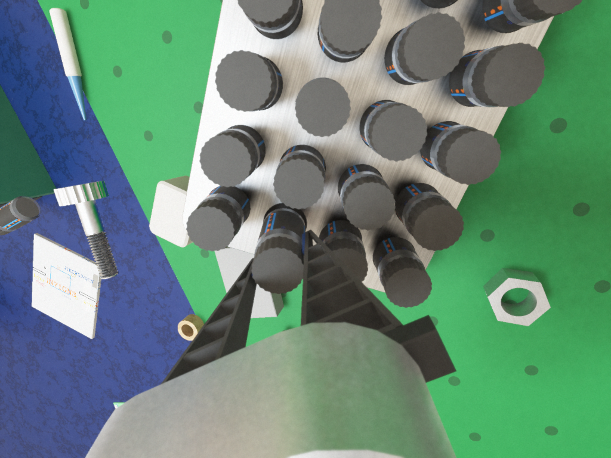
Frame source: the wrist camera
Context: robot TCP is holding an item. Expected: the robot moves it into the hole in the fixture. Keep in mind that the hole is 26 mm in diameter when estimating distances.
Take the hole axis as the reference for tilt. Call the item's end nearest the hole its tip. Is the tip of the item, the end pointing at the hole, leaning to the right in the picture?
No
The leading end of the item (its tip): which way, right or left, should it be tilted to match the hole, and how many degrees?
Right, 2.4°
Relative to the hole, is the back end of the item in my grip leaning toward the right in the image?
Yes
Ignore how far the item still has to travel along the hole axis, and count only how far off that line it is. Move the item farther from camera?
No
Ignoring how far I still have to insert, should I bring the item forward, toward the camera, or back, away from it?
I should bring it forward.
